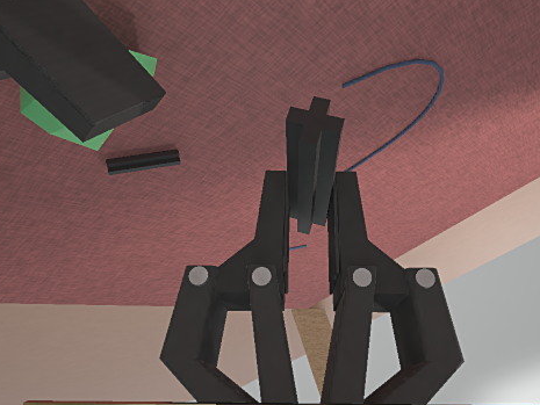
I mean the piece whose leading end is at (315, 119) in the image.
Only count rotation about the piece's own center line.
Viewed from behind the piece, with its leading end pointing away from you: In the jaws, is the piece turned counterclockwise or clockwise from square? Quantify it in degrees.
15° counterclockwise

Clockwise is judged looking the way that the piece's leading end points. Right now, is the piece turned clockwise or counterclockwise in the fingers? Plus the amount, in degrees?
15° counterclockwise

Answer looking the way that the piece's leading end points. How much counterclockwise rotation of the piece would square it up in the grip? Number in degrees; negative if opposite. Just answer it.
-15
